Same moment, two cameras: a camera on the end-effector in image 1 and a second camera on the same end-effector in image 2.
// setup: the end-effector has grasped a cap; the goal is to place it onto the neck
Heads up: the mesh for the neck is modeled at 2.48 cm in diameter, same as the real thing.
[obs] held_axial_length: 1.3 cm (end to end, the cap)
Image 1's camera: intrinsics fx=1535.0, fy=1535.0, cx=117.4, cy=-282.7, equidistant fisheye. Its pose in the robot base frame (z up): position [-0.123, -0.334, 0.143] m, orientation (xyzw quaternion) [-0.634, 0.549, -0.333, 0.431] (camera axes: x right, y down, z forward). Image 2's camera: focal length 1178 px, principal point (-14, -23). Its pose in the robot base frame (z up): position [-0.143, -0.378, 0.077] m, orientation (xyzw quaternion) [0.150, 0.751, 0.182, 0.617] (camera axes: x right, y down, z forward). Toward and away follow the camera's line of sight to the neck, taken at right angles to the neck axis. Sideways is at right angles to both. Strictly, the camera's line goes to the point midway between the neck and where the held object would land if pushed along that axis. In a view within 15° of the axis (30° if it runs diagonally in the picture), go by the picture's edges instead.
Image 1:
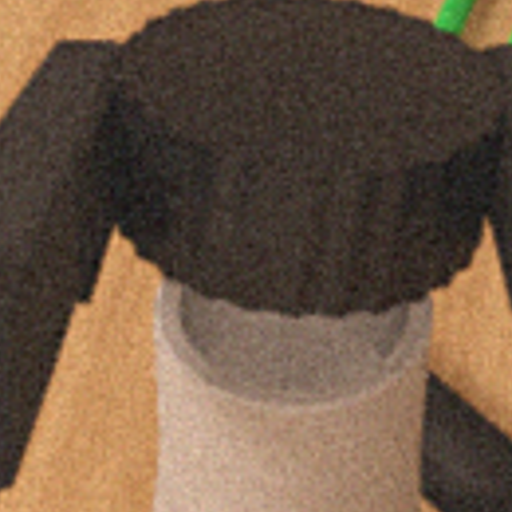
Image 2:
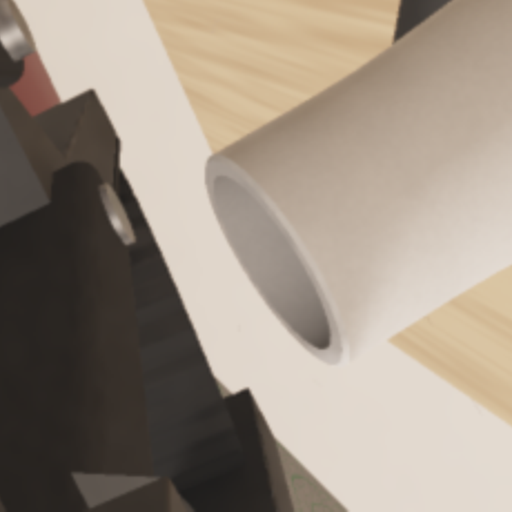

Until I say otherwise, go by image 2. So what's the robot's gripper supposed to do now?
Swing the cap's tail end 8 degrees down in the image and 8 degrees towards the camera, pivoting on its leading end. Move the cap 0.11 cm towards the camera. Then guide it straight on.
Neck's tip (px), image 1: (293, 304)
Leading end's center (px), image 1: (296, 208)
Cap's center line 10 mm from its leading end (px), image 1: (310, 105)
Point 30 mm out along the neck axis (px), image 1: (299, 32)
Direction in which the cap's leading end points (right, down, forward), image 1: [-0.06, 0.97, 0.25]
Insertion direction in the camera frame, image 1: [0.05, 0.91, 0.41]
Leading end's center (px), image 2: (179, 309)
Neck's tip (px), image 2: (269, 261)
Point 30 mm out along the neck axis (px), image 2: (21, 410)
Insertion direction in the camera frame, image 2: [0.87, -0.46, 0.17]
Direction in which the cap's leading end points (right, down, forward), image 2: [0.93, -0.38, -0.01]
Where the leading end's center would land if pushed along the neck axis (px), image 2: (264, 258)
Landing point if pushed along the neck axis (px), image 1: (294, 294)

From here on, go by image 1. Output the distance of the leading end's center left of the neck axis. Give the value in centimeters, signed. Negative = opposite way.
0.00

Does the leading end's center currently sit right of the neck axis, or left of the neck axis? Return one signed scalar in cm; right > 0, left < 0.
0.00
